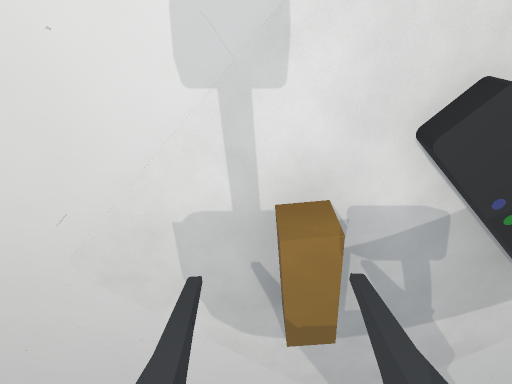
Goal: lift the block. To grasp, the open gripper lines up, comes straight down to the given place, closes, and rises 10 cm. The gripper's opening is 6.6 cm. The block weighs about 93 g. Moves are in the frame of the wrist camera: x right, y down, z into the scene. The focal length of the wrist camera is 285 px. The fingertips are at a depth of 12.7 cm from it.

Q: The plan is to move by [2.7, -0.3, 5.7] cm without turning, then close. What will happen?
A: It's held firmly, and lifts cleanly.
